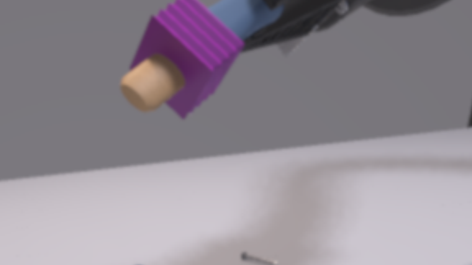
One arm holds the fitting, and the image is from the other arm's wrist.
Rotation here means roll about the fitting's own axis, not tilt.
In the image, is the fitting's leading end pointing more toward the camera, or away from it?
toward
